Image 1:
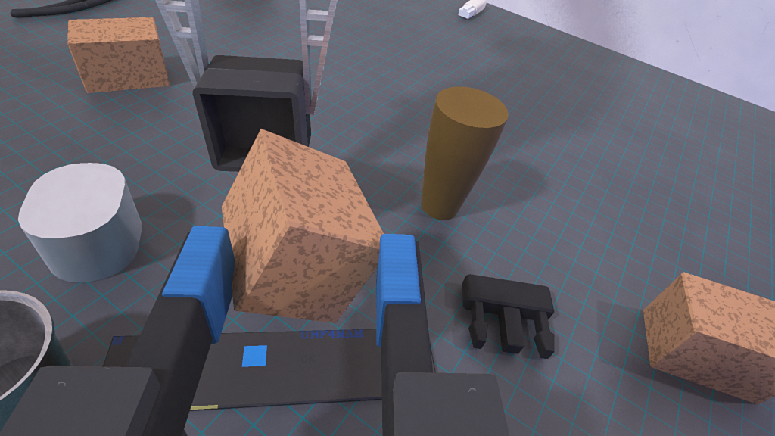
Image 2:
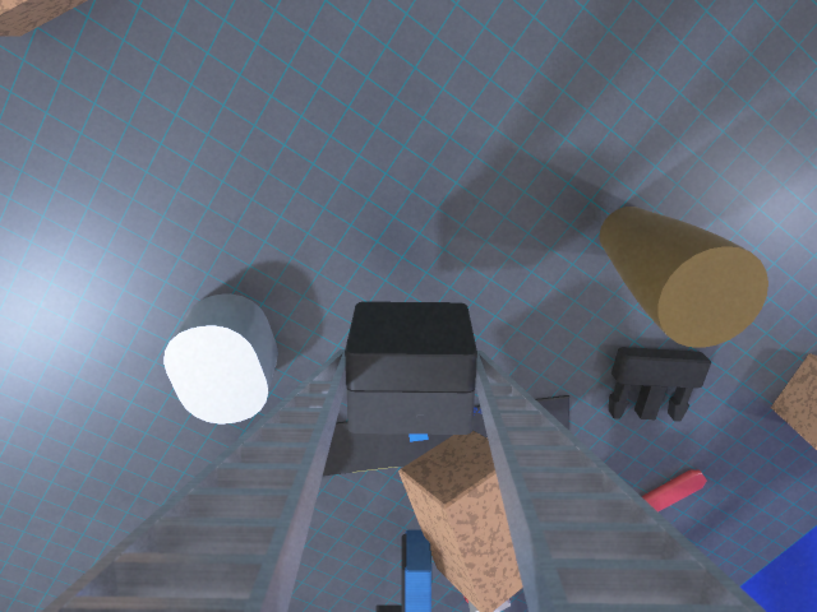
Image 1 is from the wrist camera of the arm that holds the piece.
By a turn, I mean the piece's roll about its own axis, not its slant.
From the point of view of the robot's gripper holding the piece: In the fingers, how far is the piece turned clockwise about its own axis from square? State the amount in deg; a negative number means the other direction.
30
